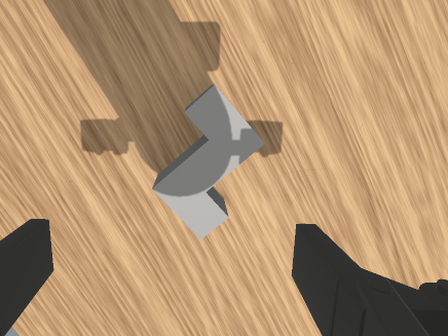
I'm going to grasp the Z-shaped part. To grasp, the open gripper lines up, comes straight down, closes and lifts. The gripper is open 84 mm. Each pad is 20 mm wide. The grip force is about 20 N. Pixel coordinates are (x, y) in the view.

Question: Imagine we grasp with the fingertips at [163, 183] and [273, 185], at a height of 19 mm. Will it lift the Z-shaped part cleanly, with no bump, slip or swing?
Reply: No.
